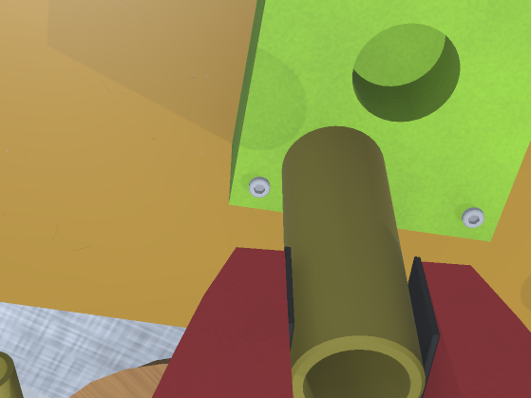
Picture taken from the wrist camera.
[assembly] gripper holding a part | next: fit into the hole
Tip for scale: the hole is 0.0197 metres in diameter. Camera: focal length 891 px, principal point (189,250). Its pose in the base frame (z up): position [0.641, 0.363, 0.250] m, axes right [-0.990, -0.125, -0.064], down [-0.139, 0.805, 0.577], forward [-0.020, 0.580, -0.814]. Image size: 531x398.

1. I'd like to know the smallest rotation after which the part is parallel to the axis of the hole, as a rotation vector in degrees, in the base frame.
[4, 1, 0]
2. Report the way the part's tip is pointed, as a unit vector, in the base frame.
[0.01, -0.07, -1.00]
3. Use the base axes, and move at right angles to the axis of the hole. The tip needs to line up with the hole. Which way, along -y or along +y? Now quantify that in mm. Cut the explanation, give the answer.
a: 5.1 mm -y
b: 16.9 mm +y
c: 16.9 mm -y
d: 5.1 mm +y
c
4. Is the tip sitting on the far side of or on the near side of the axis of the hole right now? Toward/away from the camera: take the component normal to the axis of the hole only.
Far side
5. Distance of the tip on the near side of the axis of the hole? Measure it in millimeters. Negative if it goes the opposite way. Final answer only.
-10.9
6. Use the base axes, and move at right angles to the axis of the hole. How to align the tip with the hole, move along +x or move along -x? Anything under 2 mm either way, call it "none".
-x
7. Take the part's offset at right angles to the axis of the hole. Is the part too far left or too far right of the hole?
left
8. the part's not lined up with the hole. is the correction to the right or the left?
to the right
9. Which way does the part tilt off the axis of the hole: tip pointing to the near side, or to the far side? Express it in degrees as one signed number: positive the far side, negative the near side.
-4
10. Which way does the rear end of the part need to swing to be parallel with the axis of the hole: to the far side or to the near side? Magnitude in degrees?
4 degrees to the near side
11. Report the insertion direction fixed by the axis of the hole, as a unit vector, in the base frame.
[0.00, 0.00, -1.00]
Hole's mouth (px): (405,74)
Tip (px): (332,169)
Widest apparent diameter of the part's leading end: 103 px
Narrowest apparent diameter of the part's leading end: 84 px
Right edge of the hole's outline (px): (459,60)
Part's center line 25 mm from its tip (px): (342,254)
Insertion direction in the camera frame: [0.06, -0.58, 0.81]
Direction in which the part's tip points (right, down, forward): [0.06, -0.63, 0.77]
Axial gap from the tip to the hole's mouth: 9.6 mm
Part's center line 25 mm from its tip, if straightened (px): (342,246)
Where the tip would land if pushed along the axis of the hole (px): (329,145)
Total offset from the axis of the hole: 19.9 mm
